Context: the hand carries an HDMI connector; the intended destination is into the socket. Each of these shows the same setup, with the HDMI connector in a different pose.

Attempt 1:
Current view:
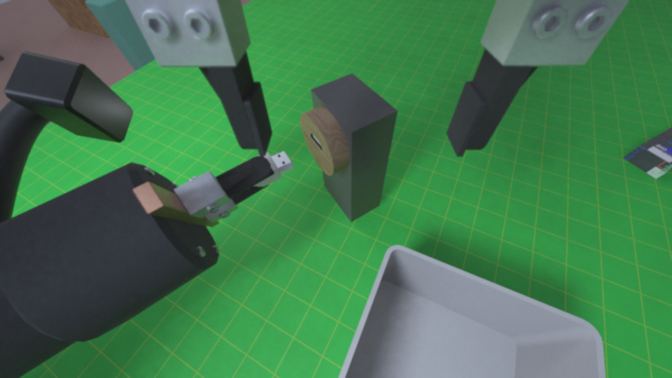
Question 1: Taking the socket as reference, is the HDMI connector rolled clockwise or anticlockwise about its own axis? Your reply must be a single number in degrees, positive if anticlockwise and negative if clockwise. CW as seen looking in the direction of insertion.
-1.1

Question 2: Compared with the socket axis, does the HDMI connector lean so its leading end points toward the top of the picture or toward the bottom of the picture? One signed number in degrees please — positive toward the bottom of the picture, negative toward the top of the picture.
1.5

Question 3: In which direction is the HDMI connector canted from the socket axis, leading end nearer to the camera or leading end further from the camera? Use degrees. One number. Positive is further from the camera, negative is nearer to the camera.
1.7
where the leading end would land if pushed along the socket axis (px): [319, 144]
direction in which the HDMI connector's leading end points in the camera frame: [0.85, -0.43, 0.30]

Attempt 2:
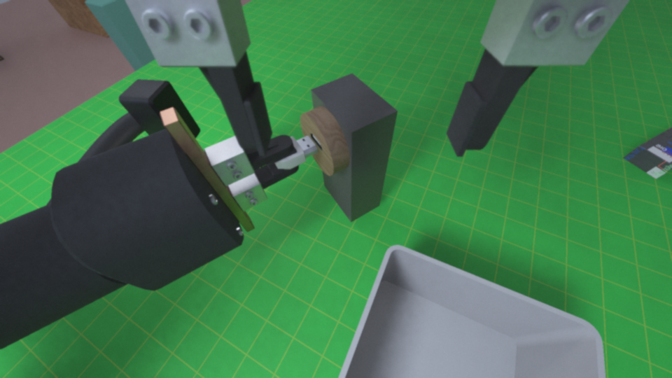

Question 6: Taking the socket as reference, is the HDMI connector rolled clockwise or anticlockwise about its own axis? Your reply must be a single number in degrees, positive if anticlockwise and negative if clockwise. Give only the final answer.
0.0

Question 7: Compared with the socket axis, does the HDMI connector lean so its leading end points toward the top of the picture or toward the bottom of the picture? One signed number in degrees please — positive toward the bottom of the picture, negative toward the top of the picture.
0.0

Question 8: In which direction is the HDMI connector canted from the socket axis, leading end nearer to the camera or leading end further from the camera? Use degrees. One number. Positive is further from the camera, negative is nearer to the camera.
0.0
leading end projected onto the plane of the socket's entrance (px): [316, 141]
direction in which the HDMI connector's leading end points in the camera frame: [0.85, -0.45, 0.26]
